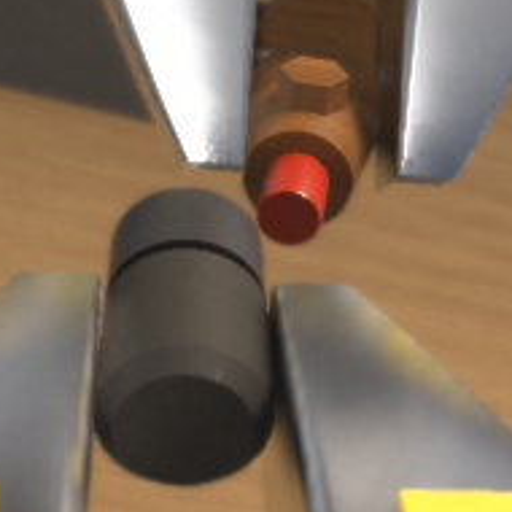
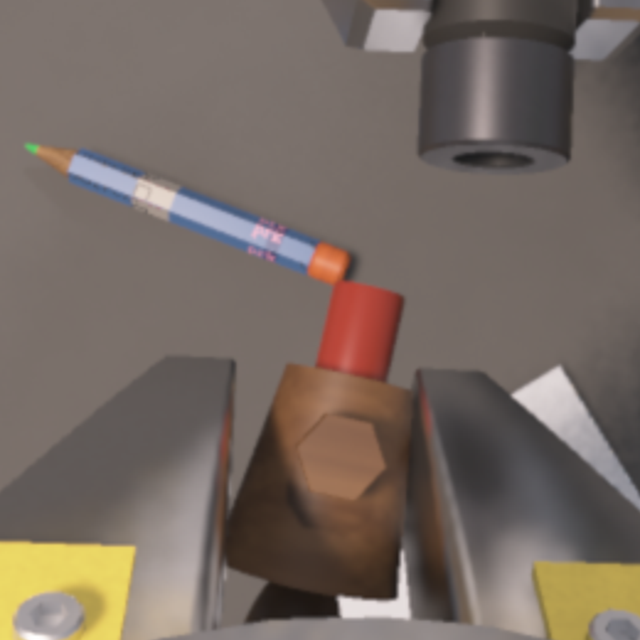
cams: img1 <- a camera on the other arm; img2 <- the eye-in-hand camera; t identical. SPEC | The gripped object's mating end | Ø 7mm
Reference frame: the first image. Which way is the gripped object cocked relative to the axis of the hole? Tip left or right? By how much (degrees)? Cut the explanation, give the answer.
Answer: Left, 10°
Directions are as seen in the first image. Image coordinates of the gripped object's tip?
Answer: [288, 219]
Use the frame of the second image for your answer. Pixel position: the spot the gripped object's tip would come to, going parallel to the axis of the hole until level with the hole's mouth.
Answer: [376, 159]
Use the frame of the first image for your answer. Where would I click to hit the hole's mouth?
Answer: [186, 251]
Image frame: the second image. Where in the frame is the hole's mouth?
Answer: [493, 160]
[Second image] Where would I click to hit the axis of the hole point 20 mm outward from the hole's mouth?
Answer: [484, 373]
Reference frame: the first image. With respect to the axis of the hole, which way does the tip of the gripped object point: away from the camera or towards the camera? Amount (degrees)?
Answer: Towards, 1°
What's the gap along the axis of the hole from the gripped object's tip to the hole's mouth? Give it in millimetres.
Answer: 12.5 mm
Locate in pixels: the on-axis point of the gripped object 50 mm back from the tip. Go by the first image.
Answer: [330, 39]
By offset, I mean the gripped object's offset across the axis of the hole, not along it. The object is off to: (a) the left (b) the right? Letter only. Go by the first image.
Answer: b
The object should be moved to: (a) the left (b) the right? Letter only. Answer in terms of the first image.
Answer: a
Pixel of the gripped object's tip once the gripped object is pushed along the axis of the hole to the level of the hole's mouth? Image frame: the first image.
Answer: [295, 285]
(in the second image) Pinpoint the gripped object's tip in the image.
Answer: [370, 289]
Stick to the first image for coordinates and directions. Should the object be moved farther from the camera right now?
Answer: No
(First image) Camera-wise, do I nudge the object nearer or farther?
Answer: nearer
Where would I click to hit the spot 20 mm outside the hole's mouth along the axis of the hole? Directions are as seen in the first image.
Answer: [188, 152]
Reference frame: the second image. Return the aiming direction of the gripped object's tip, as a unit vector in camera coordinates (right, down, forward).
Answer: [0.22, -0.97, 0.08]
